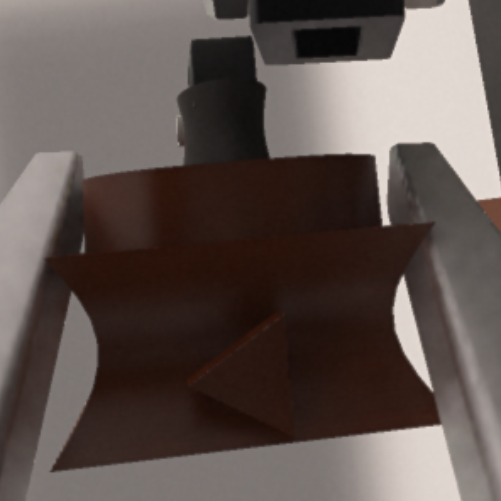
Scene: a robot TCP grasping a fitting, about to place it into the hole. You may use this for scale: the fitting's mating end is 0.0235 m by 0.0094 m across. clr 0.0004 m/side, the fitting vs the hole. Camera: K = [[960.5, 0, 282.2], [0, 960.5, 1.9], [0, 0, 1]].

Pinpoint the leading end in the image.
(217, 52)
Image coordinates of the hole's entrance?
(327, 43)
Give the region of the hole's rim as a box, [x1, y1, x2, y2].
[292, 26, 362, 58]
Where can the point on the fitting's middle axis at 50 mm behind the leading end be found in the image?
(242, 387)
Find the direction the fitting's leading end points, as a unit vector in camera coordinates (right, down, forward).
[-0.09, -0.97, 0.23]
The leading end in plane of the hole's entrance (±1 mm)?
Yes
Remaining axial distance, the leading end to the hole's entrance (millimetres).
0.6 mm
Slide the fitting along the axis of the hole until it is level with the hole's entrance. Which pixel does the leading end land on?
(217, 48)
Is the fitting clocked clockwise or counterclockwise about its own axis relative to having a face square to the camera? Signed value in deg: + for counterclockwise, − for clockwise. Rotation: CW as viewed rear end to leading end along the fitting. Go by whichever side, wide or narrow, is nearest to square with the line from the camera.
-4
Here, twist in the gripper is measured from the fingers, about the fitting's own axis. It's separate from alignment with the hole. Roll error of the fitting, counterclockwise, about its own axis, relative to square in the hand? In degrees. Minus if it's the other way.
-4
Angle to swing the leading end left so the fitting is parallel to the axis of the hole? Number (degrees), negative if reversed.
-2
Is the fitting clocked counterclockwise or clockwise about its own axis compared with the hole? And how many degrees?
Clockwise, 9 degrees
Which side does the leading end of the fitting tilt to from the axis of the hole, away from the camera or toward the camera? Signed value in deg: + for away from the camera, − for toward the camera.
0
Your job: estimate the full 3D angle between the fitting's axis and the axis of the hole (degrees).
2 degrees
